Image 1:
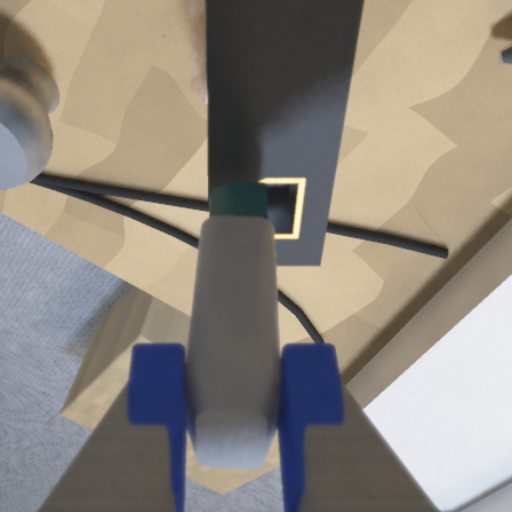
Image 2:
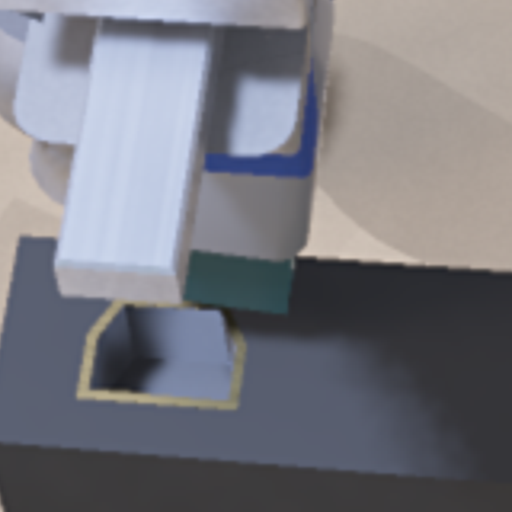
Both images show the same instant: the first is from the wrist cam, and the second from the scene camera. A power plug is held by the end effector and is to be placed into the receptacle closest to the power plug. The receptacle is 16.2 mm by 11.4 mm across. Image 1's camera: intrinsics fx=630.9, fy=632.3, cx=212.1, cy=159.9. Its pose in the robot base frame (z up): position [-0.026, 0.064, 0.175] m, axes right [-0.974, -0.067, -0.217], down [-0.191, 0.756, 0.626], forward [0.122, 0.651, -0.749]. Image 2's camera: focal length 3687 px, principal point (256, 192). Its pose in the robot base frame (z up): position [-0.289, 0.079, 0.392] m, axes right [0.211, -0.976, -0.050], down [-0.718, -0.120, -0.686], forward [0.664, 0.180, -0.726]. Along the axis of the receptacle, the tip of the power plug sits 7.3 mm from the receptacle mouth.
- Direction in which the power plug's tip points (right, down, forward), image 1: [0.05, -0.55, 0.84]
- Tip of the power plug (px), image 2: (223, 265)
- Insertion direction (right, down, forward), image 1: [0.00, -0.64, 0.77]
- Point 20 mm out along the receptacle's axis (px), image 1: (277, 279)
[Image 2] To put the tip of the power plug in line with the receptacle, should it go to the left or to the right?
Left
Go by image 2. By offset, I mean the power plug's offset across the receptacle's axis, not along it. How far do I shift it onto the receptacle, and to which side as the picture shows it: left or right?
8.4 mm to the left
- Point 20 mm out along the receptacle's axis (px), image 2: (146, 264)
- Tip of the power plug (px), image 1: (238, 212)
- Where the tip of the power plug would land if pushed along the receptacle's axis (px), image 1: (237, 188)
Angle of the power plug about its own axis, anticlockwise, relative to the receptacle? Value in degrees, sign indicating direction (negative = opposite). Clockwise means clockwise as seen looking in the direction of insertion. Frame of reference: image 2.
0.0
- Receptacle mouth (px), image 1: (270, 209)
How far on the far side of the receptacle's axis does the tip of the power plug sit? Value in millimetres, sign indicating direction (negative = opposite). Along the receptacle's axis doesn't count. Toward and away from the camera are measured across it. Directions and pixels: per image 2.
5.5
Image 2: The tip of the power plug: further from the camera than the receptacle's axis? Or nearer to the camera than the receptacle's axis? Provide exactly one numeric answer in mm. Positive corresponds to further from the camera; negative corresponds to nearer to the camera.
5.5
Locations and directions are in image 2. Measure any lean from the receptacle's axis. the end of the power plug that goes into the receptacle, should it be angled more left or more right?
right
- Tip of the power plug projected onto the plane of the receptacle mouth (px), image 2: (229, 296)
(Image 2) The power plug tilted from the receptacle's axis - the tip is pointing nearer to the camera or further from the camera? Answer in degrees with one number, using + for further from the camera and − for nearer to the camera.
-0.9
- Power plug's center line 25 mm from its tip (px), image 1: (235, 299)
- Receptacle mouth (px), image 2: (165, 351)
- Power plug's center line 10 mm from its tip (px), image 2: (226, 217)
